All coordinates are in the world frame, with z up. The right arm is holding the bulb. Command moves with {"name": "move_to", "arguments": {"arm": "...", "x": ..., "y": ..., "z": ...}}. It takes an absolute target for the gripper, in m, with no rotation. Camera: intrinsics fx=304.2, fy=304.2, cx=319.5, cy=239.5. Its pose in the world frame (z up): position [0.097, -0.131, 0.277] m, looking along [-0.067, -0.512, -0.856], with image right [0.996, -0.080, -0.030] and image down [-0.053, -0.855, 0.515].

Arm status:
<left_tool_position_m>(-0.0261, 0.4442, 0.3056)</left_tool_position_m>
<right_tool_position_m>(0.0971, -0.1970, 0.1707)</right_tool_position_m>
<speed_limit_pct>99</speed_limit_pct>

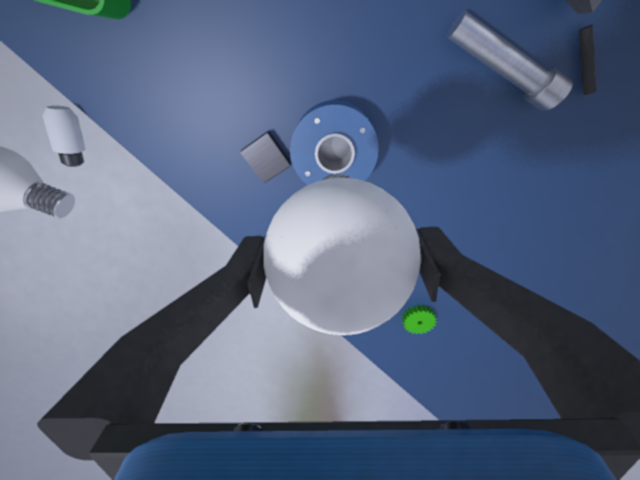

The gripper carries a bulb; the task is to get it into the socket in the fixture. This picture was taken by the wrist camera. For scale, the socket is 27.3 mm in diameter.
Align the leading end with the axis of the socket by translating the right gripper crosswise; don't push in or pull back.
{"name": "move_to", "arguments": {"arm": "right", "x": 0.0964, "y": -0.1979, "z": 0.1707}}
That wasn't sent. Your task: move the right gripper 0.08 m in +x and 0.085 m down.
{"name": "move_to", "arguments": {"arm": "right", "x": 0.1771, "y": -0.1970, "z": 0.0857}}
